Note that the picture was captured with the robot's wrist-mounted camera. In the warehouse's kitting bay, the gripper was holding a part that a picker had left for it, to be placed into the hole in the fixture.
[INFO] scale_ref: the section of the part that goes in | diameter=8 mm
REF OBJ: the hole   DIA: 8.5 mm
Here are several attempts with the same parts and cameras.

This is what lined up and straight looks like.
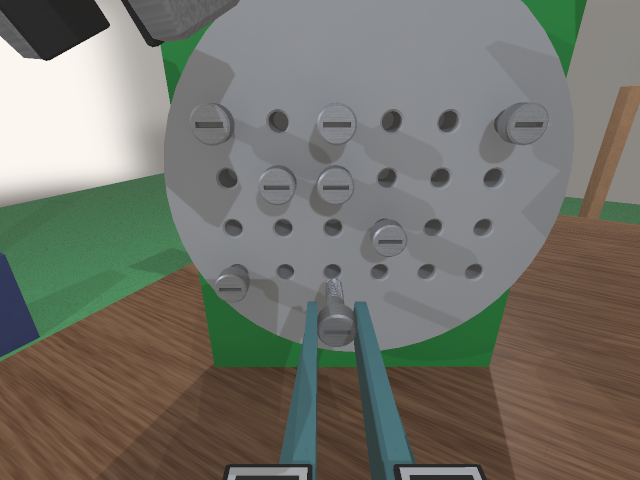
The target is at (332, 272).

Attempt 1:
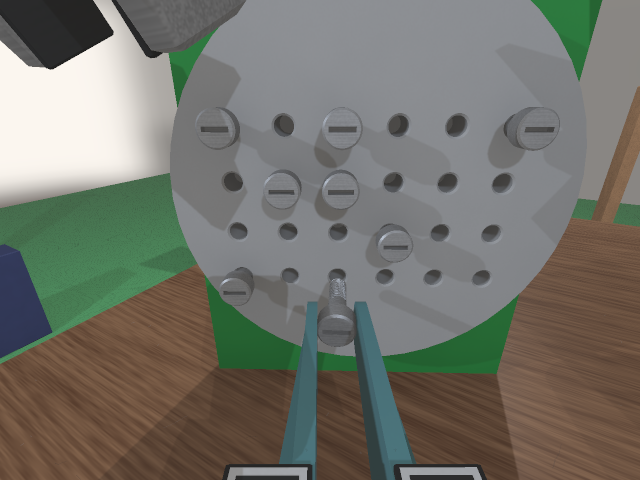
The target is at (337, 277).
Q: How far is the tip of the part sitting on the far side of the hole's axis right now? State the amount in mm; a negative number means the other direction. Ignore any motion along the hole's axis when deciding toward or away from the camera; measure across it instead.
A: -1.6
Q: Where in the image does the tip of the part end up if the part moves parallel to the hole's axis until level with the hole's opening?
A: (337, 274)

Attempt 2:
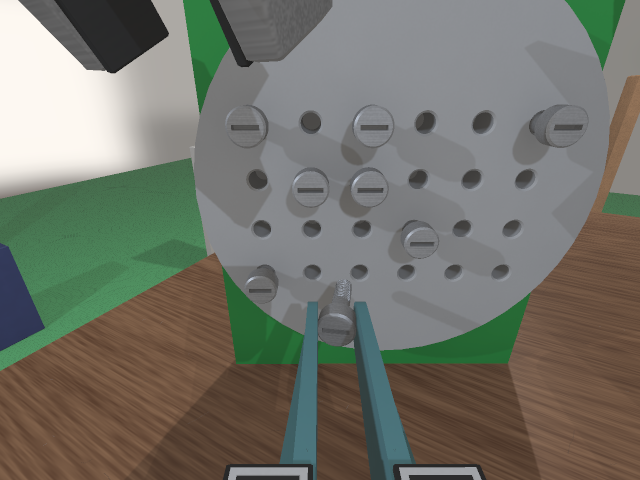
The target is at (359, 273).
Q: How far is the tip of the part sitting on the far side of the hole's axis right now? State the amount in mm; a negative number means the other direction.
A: -1.9
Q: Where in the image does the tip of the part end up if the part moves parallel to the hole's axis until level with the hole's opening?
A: (342, 272)

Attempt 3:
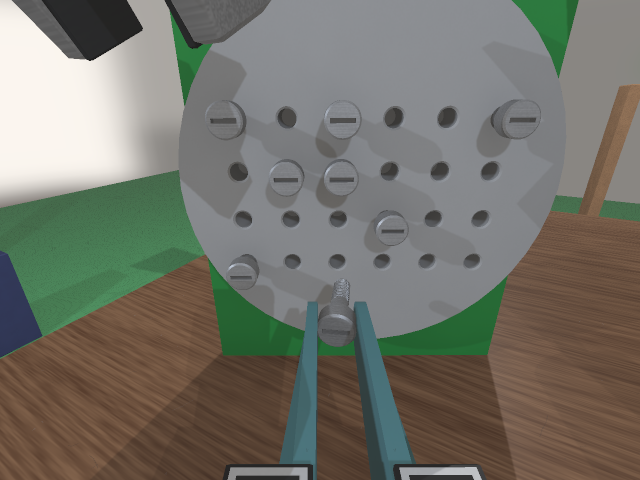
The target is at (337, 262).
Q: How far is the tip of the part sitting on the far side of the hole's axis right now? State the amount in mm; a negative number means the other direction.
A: 1.2
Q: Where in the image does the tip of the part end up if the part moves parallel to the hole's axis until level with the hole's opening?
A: (339, 264)

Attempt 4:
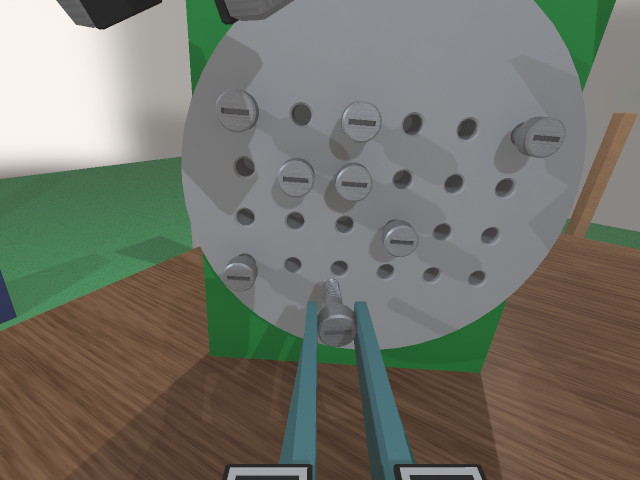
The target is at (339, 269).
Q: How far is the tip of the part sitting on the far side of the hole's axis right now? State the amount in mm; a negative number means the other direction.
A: 0.4
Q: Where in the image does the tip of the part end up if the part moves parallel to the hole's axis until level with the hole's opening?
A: (329, 270)

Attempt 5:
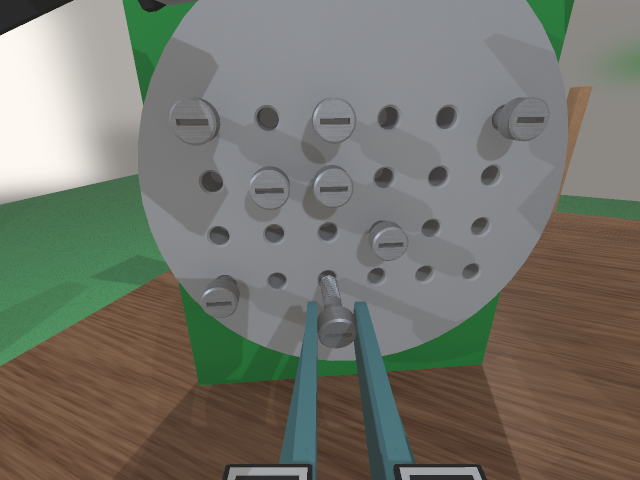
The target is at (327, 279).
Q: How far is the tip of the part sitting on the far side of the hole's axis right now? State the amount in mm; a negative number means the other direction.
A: -0.2
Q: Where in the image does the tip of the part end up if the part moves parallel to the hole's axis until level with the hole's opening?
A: (328, 279)

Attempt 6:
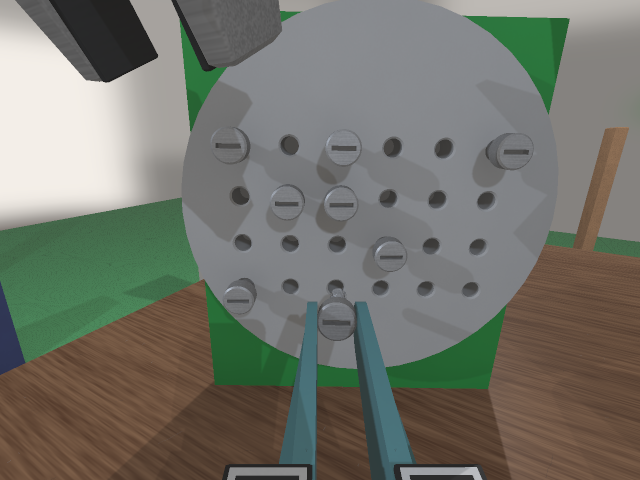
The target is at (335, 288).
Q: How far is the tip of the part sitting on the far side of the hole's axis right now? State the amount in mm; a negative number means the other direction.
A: -3.8
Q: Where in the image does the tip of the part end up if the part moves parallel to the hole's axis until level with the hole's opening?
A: (336, 281)

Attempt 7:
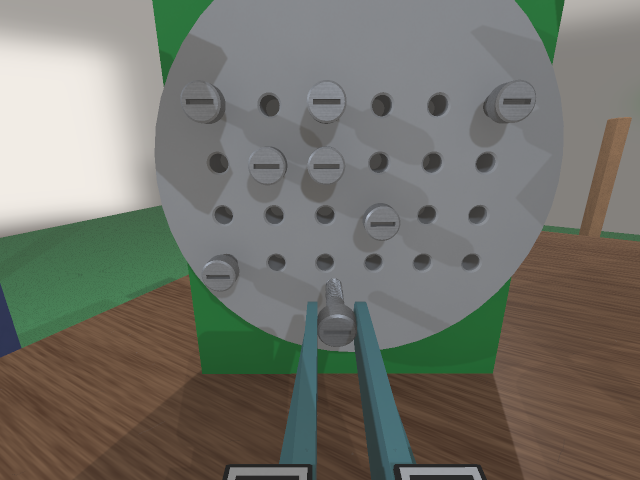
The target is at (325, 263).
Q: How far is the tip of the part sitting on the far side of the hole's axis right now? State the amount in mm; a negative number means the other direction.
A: 7.9
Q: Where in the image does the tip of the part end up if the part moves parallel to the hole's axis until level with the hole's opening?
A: (333, 277)
